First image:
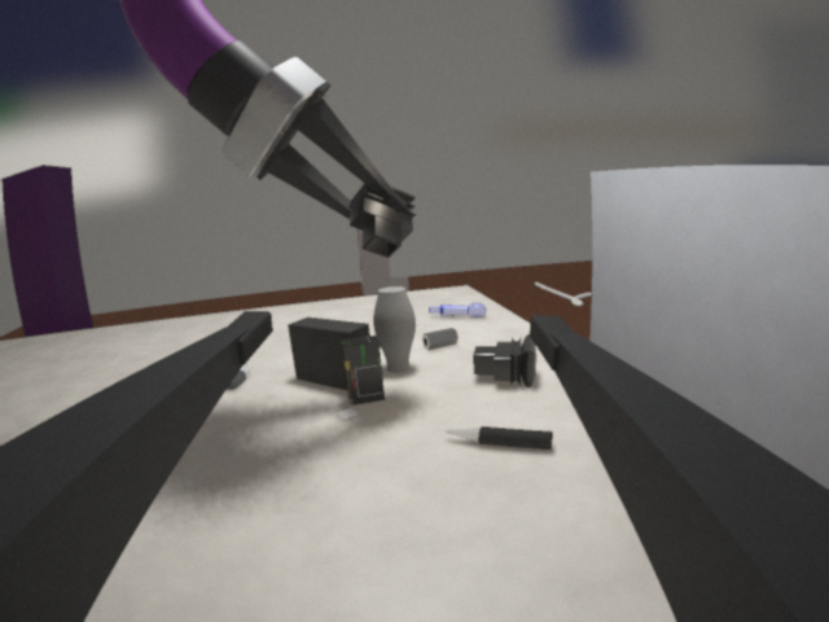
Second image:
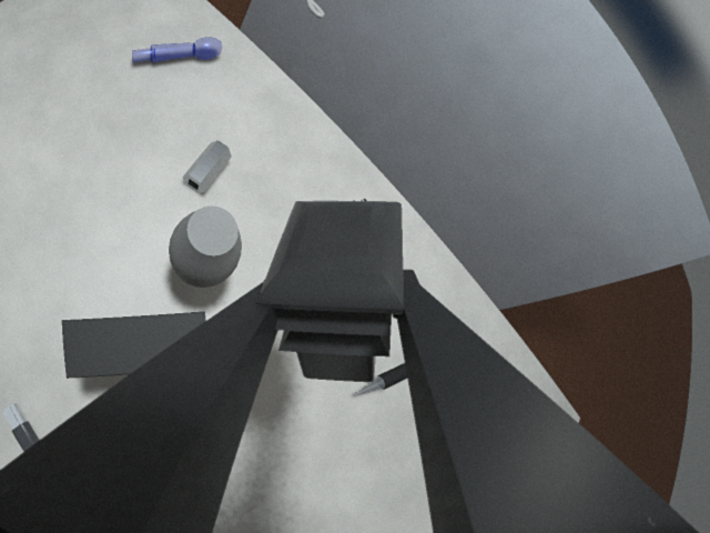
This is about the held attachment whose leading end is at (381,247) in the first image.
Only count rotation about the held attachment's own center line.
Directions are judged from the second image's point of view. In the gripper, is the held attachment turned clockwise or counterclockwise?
Clockwise
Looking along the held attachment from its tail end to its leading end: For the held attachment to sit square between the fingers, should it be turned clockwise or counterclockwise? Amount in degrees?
4° counterclockwise
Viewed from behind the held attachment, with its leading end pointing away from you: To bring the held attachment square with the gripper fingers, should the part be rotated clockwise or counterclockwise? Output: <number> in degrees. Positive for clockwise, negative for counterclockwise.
-4
